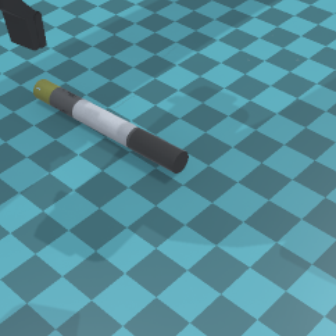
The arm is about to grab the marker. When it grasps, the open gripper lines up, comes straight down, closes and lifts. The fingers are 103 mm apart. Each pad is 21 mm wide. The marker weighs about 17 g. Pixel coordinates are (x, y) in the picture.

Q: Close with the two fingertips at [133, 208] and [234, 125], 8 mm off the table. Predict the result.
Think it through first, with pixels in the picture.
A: Way in: clear.
The fingers overlap it by 8 mm from their tips.
Width at the pads: 15 mm
Once gripped, the pads press on it about 5° from head-on.
Weight: about 17 g
Center of mass: [106, 123], 68 mm horizontally from the middle of where it's gripped
The pads can hold that.
Answer: It's held firmly, and lifts cleanly.
